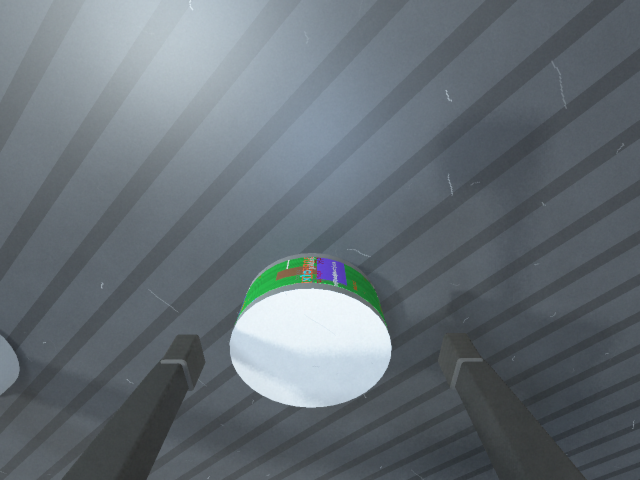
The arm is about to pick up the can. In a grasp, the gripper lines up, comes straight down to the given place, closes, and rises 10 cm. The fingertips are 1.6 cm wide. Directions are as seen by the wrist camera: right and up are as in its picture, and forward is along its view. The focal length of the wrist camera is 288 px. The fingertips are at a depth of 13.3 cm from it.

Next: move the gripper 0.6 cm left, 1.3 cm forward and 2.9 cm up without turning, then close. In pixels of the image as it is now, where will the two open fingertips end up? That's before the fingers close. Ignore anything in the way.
(201, 281) and (417, 280)

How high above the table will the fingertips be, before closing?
2.3 cm

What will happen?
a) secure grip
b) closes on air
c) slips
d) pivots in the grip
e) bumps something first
c
